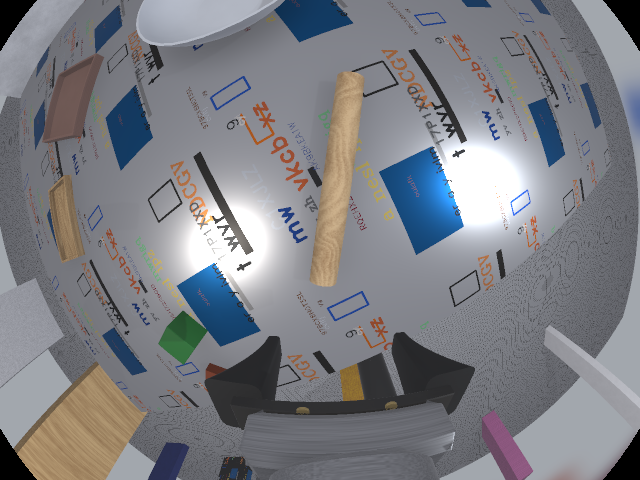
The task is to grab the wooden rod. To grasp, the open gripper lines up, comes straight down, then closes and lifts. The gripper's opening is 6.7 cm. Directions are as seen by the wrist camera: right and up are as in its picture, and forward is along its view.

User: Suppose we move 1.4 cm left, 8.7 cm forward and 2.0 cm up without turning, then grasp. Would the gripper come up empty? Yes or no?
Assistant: Yes
